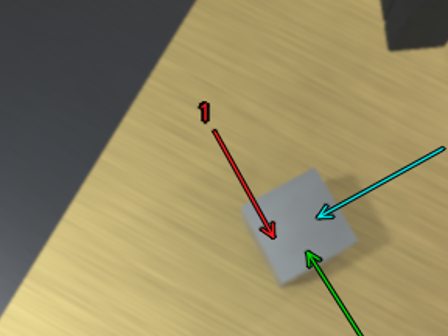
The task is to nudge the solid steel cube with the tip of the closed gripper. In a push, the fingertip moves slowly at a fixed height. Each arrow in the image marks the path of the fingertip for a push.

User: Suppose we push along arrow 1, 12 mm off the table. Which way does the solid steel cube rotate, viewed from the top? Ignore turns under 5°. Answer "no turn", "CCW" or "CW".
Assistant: CCW
